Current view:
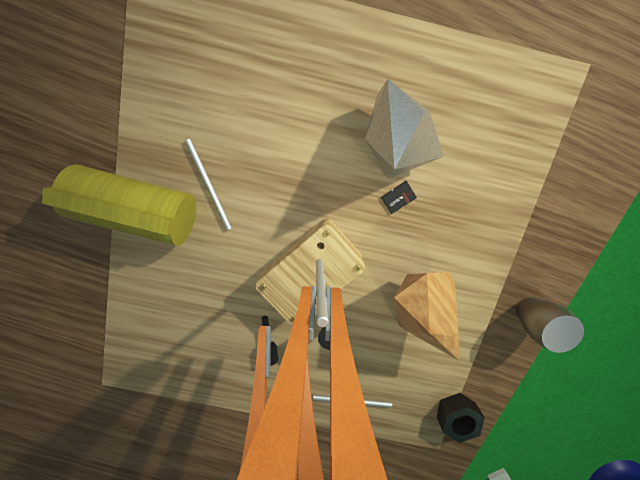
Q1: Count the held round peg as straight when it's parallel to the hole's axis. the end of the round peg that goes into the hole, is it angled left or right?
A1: left
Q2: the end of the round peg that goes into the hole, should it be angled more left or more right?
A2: right
